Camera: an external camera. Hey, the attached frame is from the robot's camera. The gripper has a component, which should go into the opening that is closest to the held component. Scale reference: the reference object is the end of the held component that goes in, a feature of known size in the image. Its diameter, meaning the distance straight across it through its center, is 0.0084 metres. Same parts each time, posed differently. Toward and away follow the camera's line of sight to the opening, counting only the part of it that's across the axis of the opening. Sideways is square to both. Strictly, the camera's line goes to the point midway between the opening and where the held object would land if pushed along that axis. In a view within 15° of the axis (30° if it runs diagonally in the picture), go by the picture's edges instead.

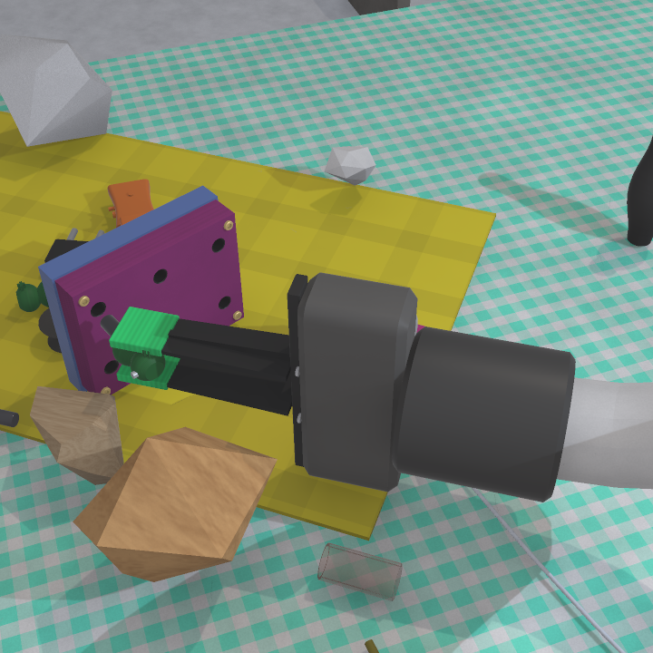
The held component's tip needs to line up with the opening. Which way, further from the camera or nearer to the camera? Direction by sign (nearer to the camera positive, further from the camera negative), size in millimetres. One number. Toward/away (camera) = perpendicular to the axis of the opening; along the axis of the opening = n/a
-1.9
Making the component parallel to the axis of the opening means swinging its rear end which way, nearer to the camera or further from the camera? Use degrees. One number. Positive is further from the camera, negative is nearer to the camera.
0
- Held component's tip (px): (106, 321)

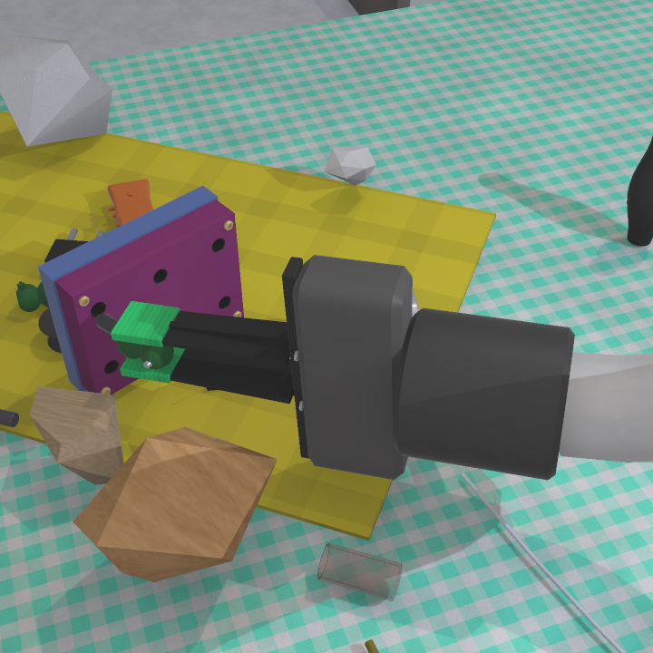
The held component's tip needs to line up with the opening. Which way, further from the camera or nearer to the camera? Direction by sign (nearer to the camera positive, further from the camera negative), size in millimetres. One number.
-1.6
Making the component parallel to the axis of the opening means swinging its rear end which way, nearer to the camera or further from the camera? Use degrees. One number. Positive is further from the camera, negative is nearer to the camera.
-5
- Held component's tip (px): (101, 320)

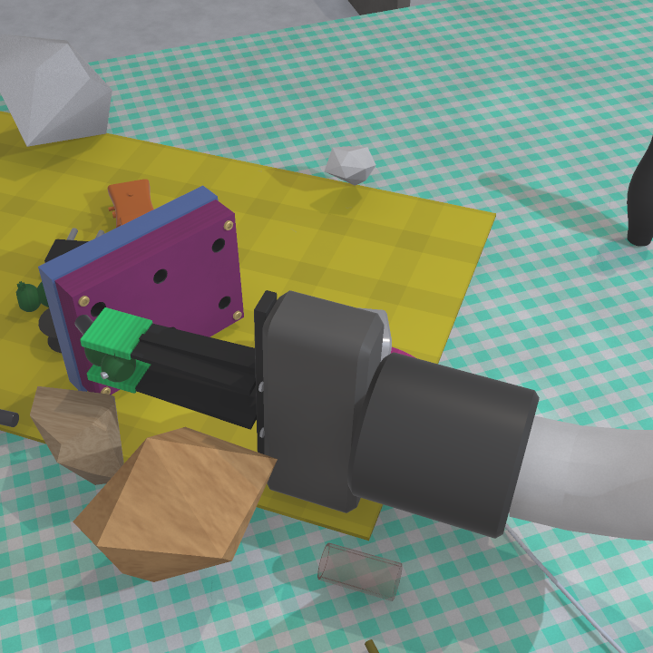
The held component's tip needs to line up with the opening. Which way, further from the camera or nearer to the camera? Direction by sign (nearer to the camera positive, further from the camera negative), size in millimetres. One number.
-3.2
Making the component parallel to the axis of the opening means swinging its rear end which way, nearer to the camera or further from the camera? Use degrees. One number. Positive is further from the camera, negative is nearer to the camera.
+1
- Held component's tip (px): (81, 320)
